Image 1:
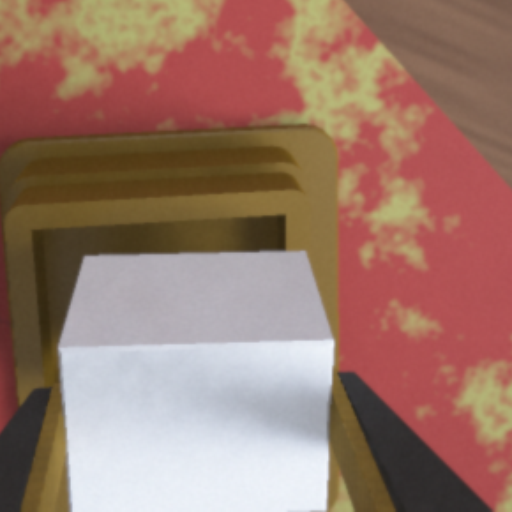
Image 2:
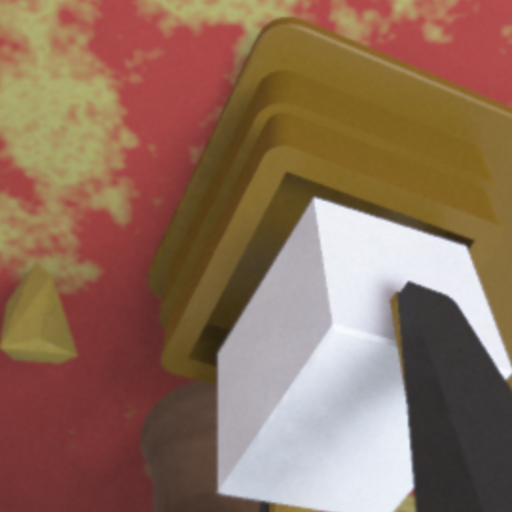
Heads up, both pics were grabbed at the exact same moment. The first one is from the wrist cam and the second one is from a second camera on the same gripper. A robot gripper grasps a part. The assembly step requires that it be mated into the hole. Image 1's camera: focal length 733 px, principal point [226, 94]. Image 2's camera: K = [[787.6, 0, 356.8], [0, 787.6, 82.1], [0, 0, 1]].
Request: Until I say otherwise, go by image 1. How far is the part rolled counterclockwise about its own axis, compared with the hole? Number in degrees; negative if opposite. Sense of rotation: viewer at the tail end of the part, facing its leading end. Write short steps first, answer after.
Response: Across its leading end, its midline runs from [92, 329] to [299, 323]
Matched to the hole, that would run from [92, 331] to [299, 321]
So it's rolled about 1° clockwise
=> -1
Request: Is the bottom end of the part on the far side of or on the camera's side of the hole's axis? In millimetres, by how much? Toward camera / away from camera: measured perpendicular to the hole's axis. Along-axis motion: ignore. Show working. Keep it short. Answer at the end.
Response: Image 1: leading end at [196, 326], hole at [165, 317]
Image 2: leading end at [339, 298], hole at [327, 300]
Let g be the gap along the axis, d the offset away from image 1's camera, and s the offset to the right in image 1
s ≈ 5.8 mm
In image 1 it looks 1.7 mm out along the axis: 0.46 g + 0.89 d - 0.04 s = 1.7
In image 2 it looks -0.2 mm out along the axis: 0.67 g + 0.35 d - 0.65 s = -0.2
Solving: g = 5.7 mm, d = -0.8 mm
=> 0.8 mm to the camera's side
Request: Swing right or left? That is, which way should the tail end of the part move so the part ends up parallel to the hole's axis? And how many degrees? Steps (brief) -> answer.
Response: Leading end at [196, 326]
20 mm back along its center line: [197, 400]
If it were straight, that would be at [202, 389]
The difference has a component of 5.4 px left
At about 6.46 px/mm, that's 5.4 / 6.46 = 0.8 mm
Its tail end leans asin(0.8 / 20) = 2° that way, so its leading end points right
=> 2 deg right
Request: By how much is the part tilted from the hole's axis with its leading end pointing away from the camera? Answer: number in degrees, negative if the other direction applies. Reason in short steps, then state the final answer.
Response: If it were straight, the part would be seen about 28° from end-on
It's seen about 33° from end-on
Its tail end leans 33 - 28 = 5° away from the camera, so its leading end points towards the camera
=> -5
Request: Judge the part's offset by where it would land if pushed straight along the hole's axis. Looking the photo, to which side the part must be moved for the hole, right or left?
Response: Left
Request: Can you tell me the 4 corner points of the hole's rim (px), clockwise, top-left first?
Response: [31, 229], [285, 214], [289, 398], [47, 417]
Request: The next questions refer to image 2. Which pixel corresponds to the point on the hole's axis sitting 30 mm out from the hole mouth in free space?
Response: [336, 436]
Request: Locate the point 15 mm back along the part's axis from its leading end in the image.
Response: [351, 367]
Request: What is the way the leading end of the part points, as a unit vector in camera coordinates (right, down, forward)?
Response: [-0.14, -0.52, 0.84]
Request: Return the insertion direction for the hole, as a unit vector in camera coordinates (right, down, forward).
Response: [-0.08, -0.45, 0.89]
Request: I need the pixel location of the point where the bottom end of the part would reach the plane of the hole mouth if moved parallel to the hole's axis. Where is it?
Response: [337, 277]
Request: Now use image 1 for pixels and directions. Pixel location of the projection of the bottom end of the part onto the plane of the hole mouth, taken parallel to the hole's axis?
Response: [195, 311]
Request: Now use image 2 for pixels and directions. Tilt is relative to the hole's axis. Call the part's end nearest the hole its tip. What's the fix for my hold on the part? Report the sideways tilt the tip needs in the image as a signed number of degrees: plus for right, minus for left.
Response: 4°
